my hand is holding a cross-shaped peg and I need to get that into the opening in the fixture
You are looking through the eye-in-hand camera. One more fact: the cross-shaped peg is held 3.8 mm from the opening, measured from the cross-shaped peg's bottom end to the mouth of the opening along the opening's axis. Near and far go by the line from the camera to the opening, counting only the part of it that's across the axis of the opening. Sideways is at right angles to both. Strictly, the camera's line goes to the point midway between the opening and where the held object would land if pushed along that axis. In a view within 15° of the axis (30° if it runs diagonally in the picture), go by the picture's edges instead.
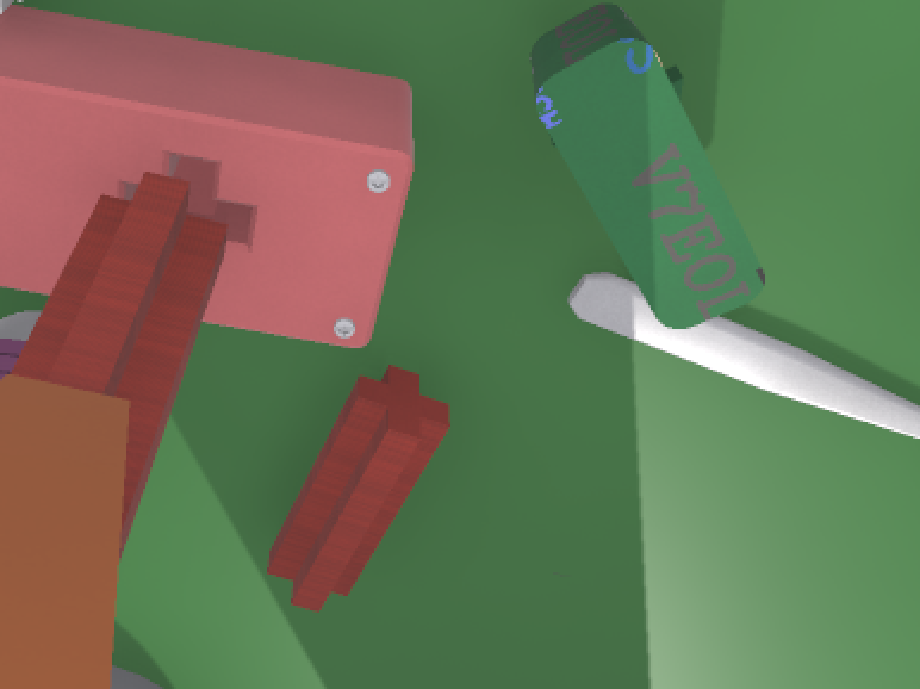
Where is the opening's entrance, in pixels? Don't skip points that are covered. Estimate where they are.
[186, 217]
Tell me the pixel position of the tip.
[163, 225]
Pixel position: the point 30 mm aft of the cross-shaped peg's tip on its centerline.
[110, 352]
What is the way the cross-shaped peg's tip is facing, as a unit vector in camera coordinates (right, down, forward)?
[0.14, -0.69, 0.71]
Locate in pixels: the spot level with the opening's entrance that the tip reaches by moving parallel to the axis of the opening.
[168, 214]
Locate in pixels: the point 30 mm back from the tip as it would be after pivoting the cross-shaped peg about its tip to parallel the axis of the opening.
[123, 329]
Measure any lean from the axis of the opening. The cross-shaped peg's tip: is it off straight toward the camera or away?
Toward, by 10.7°.
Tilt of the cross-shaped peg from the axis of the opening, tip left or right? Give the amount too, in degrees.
Right, 1.4°
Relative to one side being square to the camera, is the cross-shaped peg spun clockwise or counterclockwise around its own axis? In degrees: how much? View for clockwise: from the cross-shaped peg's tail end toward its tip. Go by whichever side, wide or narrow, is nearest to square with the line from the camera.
Counterclockwise, 13.2°
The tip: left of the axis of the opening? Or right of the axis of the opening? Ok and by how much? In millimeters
Left, 3.1 mm
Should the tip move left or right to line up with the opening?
Right
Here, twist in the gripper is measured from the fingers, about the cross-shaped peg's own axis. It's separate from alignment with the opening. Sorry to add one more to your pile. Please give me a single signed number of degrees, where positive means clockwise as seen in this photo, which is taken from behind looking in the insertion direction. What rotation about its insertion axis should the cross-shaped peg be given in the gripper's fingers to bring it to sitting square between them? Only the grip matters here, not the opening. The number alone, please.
3.2
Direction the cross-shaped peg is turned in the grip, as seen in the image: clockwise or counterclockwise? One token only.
counterclockwise
